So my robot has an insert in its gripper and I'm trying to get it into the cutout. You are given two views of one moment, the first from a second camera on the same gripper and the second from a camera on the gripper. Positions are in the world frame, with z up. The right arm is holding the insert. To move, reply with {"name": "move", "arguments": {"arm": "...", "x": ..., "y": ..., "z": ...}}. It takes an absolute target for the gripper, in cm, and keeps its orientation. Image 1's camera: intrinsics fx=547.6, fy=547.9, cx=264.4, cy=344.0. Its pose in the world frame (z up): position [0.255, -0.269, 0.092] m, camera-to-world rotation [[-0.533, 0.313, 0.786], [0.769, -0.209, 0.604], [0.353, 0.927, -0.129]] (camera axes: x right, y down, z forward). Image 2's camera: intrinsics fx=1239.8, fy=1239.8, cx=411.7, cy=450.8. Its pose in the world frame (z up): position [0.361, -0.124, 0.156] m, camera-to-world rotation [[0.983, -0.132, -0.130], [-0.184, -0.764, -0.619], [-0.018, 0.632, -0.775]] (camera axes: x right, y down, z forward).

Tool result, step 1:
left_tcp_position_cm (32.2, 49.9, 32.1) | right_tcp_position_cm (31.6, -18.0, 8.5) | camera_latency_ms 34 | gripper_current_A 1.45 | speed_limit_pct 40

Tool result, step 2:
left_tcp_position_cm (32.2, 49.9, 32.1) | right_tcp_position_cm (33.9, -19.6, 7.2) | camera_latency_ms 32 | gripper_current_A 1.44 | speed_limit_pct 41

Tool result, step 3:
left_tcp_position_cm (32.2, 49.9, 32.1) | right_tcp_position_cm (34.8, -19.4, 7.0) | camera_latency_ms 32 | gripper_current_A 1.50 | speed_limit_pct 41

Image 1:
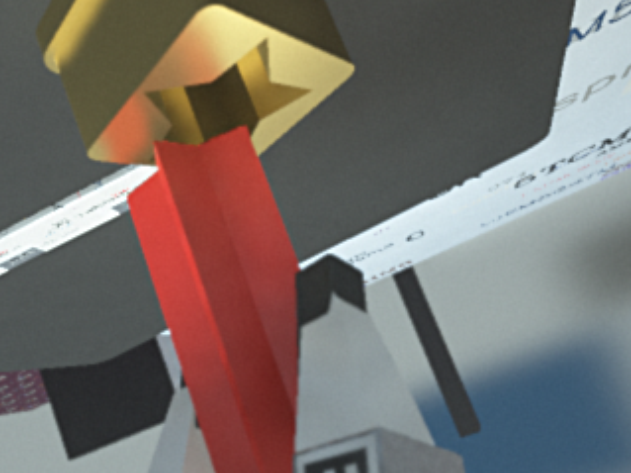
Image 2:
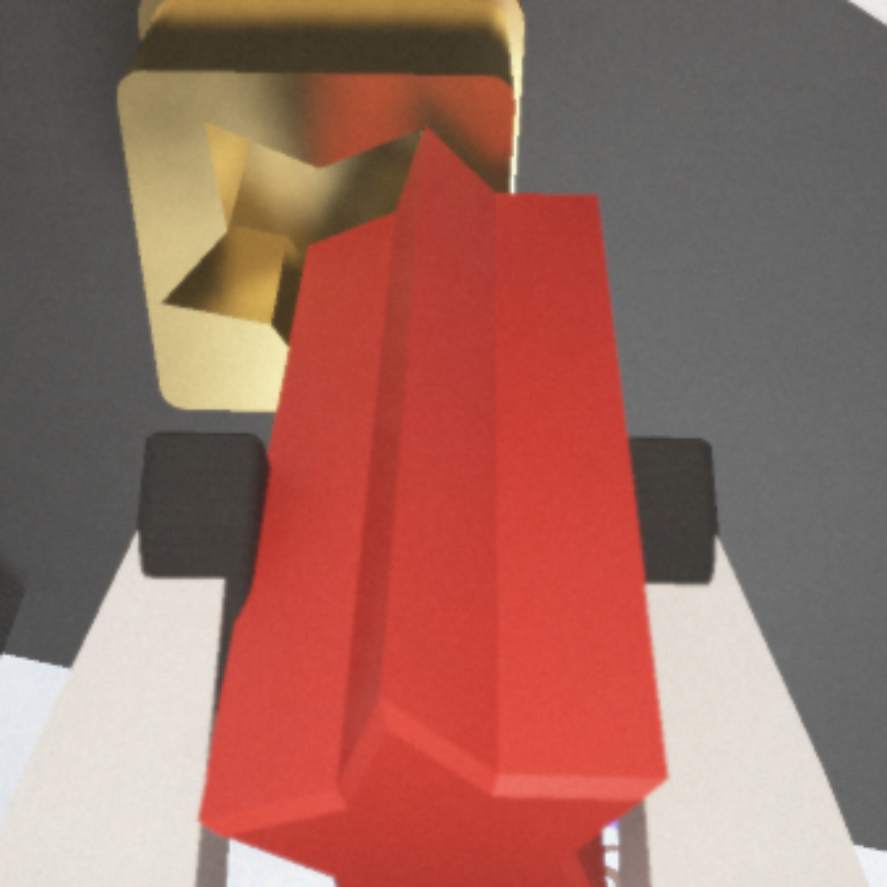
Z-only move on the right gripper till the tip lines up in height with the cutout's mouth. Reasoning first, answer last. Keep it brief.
Now at (34.8, -19.4, 7.0)
Move by (0.0, 0.0, -0.3)
x: 34.8 + 0.0 = 34.8
y: -19.4 + 0.0 = -19.4
z: 7.0 - 0.3 = 6.7
So: {"name": "move", "arguments": {"arm": "right", "x": 34.8, "y": -19.4, "z": 6.7}}
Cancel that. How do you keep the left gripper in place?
{"name": "move", "arguments": {"arm": "left", "x": 32.2, "y": 49.9, "z": 32.1}}
